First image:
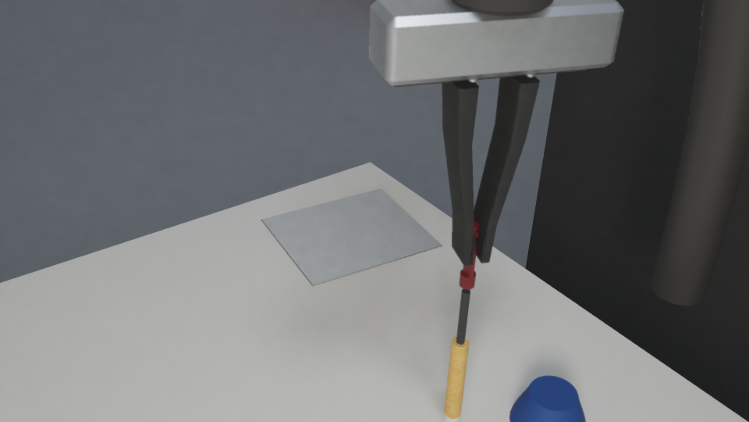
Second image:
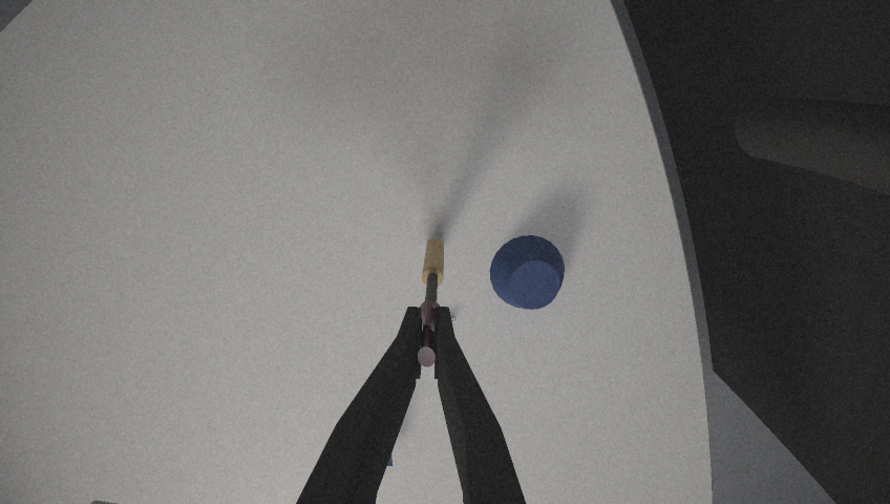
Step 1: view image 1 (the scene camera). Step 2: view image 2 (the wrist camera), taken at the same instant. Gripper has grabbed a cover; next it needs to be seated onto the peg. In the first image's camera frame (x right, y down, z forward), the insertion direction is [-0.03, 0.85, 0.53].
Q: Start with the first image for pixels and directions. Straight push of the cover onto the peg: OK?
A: Yes. It's lined up and straight, so push it straight on.
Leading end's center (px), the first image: (466, 284)
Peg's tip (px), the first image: (466, 290)
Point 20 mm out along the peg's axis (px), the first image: (468, 266)
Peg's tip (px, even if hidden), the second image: (430, 306)
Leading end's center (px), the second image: (430, 310)
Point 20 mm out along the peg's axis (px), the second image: (429, 322)
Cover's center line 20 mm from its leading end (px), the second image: (428, 327)
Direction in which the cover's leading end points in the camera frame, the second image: [0.00, -0.26, 0.97]
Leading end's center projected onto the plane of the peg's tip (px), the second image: (430, 306)
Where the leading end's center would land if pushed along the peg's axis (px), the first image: (466, 290)
